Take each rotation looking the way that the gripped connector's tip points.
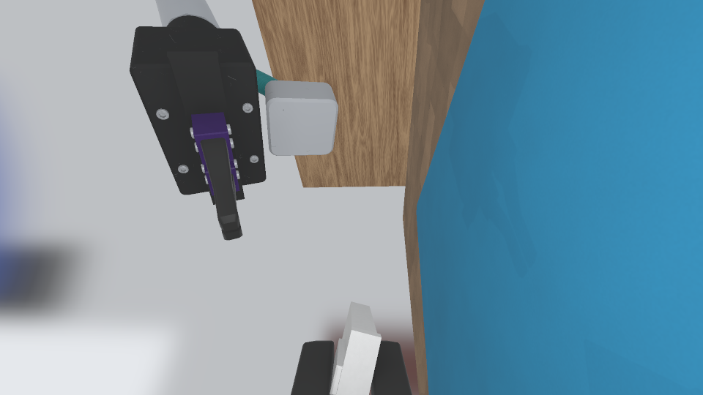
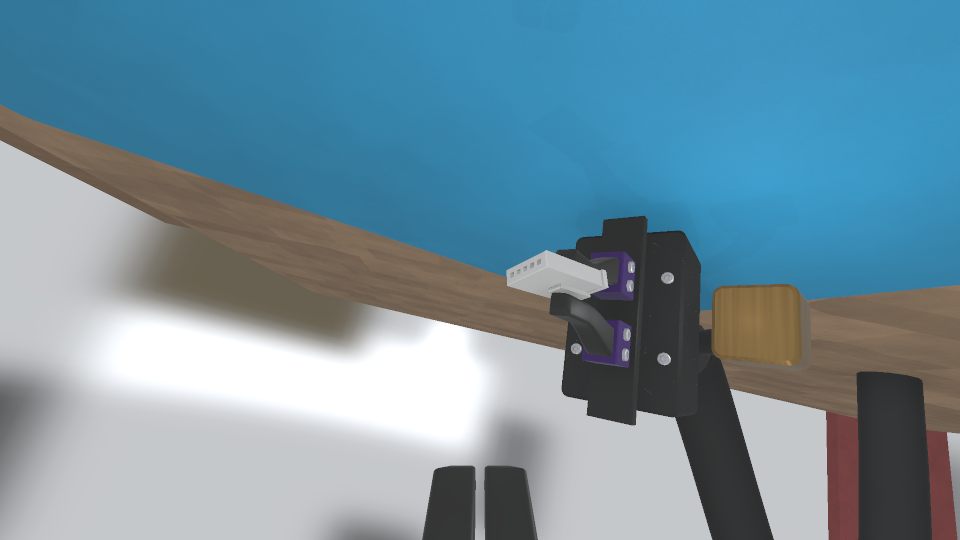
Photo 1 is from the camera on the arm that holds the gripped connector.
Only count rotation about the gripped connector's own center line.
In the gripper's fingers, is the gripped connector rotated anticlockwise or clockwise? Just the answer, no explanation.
clockwise
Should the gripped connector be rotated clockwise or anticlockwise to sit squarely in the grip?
anticlockwise
